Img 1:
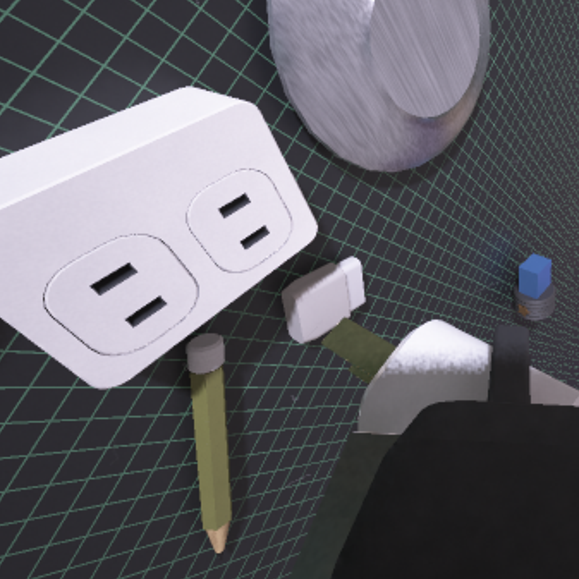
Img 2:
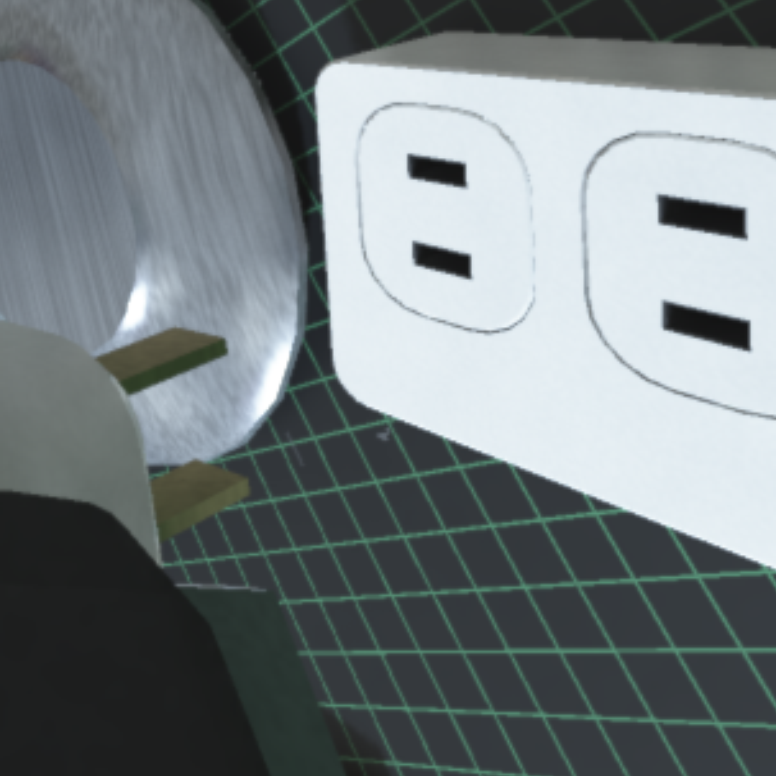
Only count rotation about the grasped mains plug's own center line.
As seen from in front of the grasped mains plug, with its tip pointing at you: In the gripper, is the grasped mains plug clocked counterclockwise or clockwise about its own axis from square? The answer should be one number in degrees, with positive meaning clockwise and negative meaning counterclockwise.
27
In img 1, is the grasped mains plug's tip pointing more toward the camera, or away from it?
away
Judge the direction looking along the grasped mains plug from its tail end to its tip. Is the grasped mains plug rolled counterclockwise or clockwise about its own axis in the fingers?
counterclockwise
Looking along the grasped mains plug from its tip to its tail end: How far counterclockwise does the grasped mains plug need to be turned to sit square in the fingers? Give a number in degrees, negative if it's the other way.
27
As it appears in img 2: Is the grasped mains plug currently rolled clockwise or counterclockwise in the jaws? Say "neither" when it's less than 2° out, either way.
counterclockwise
